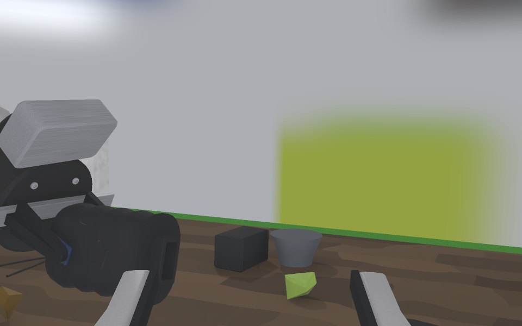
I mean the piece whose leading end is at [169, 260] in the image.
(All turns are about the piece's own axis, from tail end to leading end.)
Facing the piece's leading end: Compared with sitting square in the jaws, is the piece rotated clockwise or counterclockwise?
Clockwise
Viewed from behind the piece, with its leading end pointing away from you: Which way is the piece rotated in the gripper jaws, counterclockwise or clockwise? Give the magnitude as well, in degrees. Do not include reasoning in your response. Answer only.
12.9° counterclockwise
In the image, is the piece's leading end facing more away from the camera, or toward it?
Toward
